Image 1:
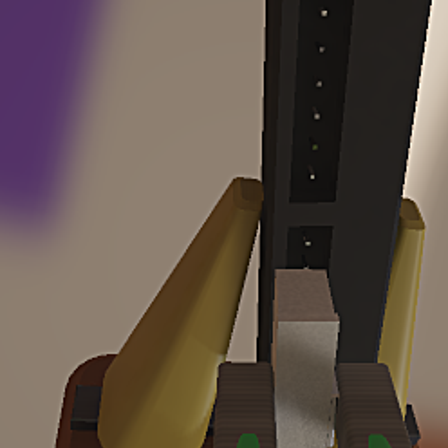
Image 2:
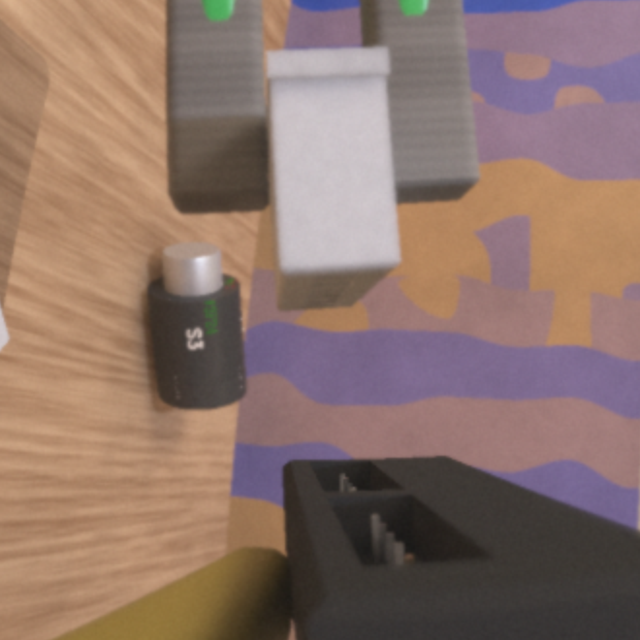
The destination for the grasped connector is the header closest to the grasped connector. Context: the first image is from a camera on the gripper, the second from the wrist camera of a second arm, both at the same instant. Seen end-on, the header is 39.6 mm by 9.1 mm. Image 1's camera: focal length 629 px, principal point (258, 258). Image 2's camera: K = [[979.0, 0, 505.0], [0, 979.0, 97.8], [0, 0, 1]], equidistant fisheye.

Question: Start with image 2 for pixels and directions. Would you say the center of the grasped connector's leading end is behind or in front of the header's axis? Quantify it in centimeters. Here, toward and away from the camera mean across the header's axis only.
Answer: Behind, 0.25 cm
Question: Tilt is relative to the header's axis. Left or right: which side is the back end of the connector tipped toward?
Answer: Left
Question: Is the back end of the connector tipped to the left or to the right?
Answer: left
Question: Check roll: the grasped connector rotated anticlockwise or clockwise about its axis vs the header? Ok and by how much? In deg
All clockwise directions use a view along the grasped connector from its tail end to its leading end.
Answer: 0 degrees
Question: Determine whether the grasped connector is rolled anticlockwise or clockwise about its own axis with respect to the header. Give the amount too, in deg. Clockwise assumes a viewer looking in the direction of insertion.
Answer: 0 degrees
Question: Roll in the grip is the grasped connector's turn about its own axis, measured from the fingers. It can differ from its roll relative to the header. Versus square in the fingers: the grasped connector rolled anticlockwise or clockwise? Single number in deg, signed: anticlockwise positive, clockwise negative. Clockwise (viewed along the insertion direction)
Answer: 0
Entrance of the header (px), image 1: (304, 307)
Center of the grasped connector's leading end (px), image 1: (294, 358)
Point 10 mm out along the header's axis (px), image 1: (311, 335)
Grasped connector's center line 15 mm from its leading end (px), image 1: (300, 417)
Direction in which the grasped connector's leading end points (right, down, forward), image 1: [-0.01, -0.51, 0.86]
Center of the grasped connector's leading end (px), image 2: (325, 293)
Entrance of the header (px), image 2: (392, 522)
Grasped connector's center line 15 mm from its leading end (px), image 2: (314, 132)
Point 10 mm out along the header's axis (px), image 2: (388, 409)
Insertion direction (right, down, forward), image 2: [0.04, 0.96, -0.28]
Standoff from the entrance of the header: 2.05 cm
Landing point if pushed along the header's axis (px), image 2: (332, 519)
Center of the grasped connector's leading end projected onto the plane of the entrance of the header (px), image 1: (282, 296)
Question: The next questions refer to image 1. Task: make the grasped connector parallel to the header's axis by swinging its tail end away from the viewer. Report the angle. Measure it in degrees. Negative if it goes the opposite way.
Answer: 1
